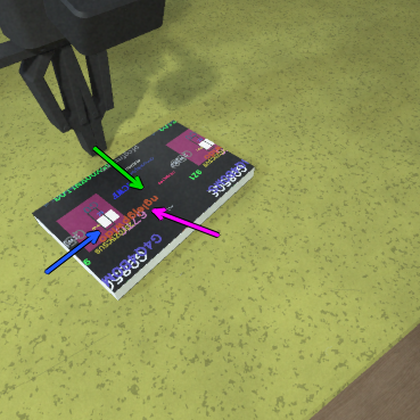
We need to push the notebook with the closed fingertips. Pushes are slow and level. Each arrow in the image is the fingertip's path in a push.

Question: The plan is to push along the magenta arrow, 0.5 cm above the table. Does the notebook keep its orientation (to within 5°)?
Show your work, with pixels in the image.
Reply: The push goes from (217, 235) to (154, 210).
In the image, it goes mostly left.
The center of mass is at (150, 193).
The push's line passes below the center of mass.
Pushing left, below the center of mass, turns it clockwise.
Answer: No.
